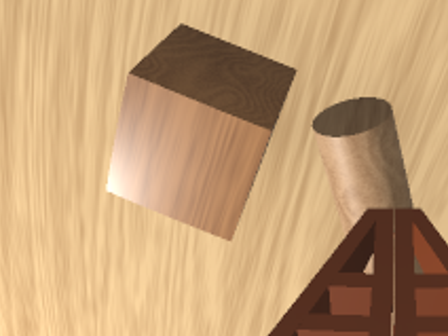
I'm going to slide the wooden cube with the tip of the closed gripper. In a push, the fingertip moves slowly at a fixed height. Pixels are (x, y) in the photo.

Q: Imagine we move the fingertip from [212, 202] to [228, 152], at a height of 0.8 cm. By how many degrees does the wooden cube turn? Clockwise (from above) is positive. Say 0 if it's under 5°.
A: -24
